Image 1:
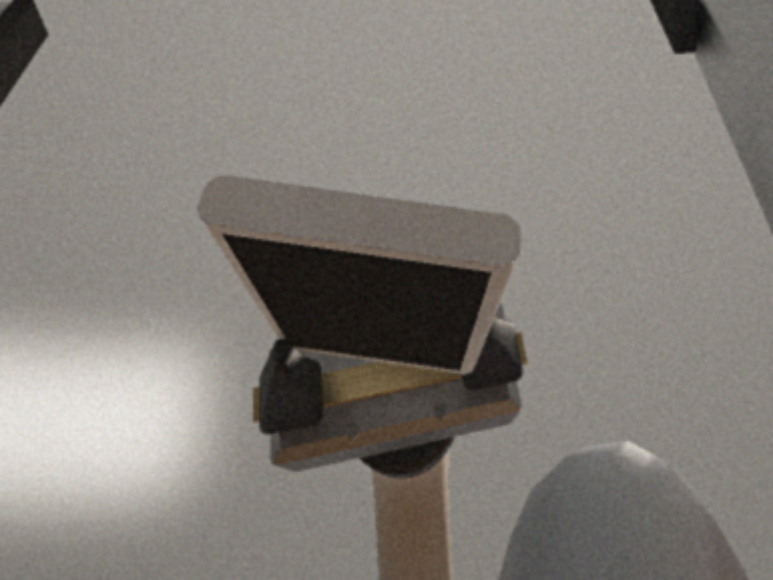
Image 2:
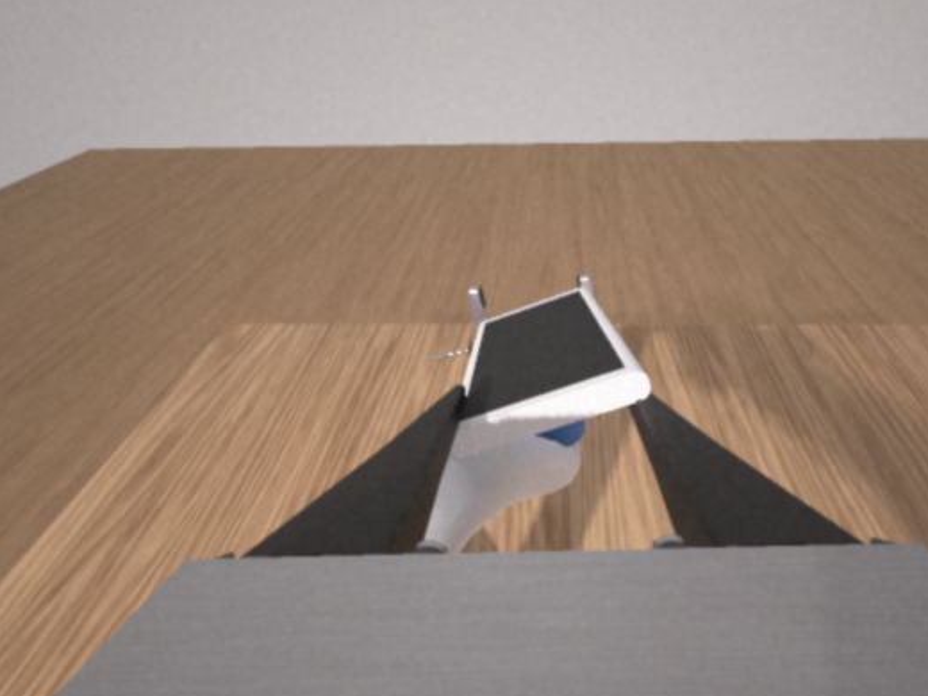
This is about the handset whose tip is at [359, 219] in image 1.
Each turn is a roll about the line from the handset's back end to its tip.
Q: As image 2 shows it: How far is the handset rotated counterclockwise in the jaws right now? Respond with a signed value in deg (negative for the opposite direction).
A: 17
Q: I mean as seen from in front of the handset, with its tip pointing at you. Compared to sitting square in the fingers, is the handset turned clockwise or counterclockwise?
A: clockwise
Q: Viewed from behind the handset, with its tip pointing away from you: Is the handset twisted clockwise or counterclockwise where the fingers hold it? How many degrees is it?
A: 17° counterclockwise
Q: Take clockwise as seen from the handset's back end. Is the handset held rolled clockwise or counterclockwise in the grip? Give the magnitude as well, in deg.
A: 17° counterclockwise
